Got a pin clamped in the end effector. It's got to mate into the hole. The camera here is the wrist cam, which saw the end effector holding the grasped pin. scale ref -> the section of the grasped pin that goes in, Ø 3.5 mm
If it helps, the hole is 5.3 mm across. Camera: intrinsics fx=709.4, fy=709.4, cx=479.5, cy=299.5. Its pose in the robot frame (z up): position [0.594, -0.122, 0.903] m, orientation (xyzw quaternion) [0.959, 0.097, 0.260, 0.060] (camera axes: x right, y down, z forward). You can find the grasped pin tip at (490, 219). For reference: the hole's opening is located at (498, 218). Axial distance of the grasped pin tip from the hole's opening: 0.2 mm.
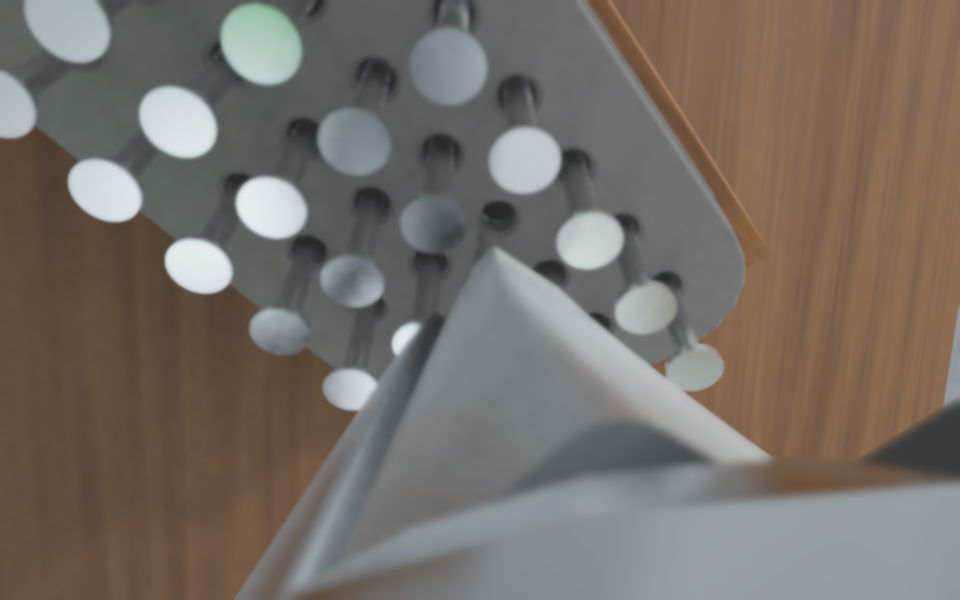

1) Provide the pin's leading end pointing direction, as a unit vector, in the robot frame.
[0.35, 0.60, -0.71]
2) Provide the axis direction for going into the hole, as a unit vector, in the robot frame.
[0.31, 0.53, -0.79]
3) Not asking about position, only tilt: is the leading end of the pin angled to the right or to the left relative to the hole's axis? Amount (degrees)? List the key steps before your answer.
Leading end at (490, 219)
10 mm back along its center line: (485, 262)
If it were straight, that would be at (491, 258)
The difference has a component of 6.2 px to the left
At about 7.48 px/mm, that's 6.2 / 7.48 = 0.8 mm
Its rear end leans asin(0.8 / 10) = 5° that way, so its leading end points to the right
Answer: 5° right
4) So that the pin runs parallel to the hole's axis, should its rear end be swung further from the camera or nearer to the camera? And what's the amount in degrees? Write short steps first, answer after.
Leading end at (490, 219)
10 mm back along its center line: (485, 262)
If it were straight, that would be at (491, 258)
The difference has a component of 4.2 px further from the camera
At about 6.23 px/mm, that's 4.2 / 6.23 = 0.7 mm
Its rear end leans asin(0.7 / 10) = 4° that way, so its leading end points nearer to the camera
Answer: 4° nearer
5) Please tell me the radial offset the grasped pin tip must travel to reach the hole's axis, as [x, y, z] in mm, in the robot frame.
[0.9, 0.3, 0.6]
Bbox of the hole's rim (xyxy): [480, 202, 516, 234]
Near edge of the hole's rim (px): (497, 202)
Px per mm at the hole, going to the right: 6.9
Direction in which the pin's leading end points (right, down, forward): [0.08, -0.65, 0.75]
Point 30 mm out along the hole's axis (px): (503, 356)
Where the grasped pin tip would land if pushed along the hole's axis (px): (490, 219)
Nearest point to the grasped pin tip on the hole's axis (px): (498, 219)
